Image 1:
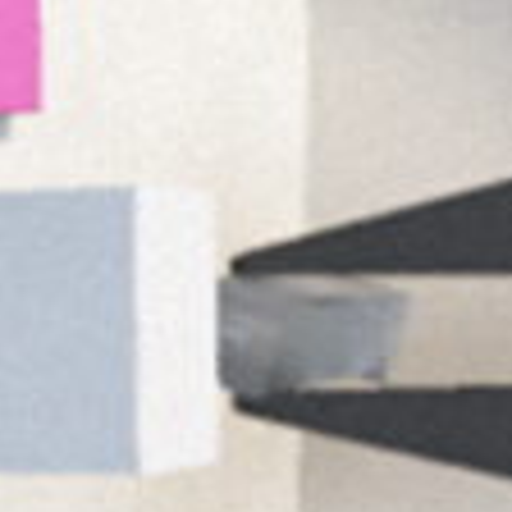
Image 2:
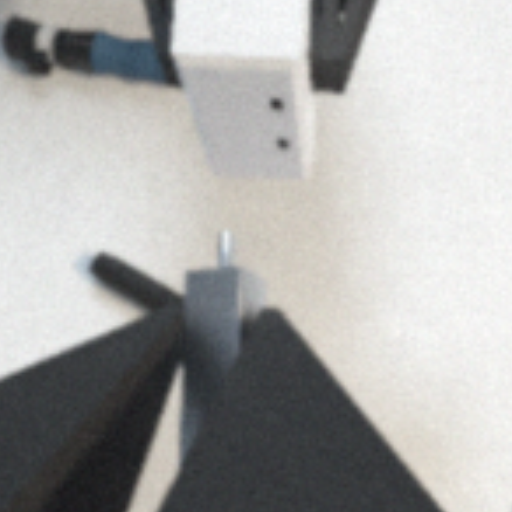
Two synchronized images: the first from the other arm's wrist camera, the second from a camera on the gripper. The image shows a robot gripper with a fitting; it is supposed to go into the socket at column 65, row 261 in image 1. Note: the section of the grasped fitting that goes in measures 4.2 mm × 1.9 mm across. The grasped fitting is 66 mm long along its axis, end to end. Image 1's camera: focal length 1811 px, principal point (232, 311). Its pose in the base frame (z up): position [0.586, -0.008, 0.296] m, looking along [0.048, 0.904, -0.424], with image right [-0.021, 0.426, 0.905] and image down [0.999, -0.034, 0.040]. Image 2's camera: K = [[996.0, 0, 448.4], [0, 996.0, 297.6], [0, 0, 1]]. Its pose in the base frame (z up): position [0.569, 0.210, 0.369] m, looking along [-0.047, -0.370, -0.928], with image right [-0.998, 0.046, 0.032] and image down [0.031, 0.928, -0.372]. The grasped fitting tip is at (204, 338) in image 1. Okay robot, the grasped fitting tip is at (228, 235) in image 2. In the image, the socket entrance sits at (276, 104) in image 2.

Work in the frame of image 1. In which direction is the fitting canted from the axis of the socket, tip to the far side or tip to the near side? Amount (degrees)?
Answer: 2° to the near side
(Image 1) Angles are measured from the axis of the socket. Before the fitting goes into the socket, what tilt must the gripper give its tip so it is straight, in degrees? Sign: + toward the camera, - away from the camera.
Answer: -2°
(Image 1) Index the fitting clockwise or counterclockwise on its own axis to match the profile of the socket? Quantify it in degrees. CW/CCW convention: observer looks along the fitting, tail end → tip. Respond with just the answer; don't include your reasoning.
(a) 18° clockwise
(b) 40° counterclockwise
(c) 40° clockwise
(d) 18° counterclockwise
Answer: a
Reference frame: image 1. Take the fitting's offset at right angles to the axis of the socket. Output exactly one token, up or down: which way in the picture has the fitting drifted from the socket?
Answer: down
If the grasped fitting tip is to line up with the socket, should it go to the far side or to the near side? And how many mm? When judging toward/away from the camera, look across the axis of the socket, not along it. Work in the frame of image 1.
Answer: 2 mm to the far side
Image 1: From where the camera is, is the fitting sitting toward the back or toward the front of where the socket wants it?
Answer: front
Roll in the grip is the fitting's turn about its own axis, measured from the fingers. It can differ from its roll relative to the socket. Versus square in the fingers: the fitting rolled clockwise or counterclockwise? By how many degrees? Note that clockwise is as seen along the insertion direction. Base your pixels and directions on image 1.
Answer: 18° counterclockwise
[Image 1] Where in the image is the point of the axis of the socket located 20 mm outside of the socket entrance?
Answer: (163, 266)
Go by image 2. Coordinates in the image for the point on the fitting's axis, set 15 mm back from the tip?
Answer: (225, 326)
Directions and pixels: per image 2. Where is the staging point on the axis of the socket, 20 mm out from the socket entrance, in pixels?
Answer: (271, 214)
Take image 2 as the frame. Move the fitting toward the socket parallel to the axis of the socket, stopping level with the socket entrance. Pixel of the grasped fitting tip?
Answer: (236, 97)
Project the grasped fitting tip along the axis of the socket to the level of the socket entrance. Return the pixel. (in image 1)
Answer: (89, 344)
